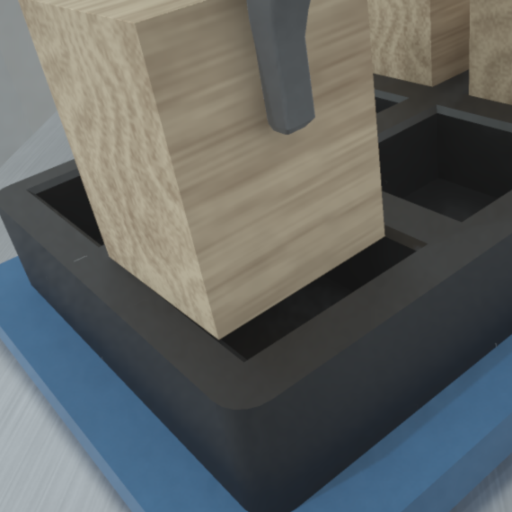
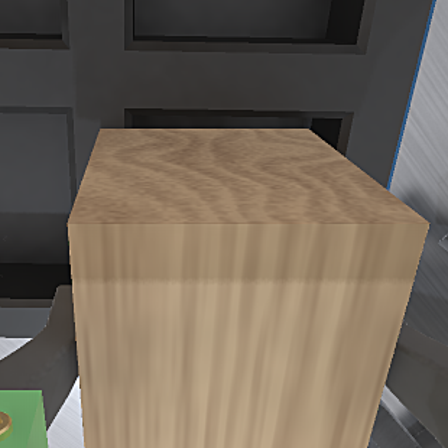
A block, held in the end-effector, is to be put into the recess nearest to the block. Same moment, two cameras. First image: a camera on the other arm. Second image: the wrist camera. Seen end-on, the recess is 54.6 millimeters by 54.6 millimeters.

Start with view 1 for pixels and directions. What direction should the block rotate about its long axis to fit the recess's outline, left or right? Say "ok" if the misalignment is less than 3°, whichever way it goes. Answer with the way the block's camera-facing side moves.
ok
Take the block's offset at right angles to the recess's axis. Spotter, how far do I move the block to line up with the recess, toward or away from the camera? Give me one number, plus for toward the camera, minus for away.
+6 mm
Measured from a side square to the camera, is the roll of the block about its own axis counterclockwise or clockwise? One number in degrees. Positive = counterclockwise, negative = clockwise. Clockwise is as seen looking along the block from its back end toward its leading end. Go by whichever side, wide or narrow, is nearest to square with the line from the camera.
+30
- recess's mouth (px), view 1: (268, 254)
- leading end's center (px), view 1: (243, 246)
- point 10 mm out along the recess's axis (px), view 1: (262, 221)
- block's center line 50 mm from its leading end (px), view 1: (203, 63)
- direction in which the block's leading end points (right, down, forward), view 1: [0.14, 0.82, 0.56]
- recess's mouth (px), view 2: (228, 219)
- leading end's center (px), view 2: (198, 227)
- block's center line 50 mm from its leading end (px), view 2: (220, 315)
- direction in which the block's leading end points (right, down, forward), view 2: [0.00, -0.50, 0.86]
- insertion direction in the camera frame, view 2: [0.00, -0.50, 0.86]
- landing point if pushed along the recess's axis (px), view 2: (198, 227)
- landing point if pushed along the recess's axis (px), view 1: (243, 247)
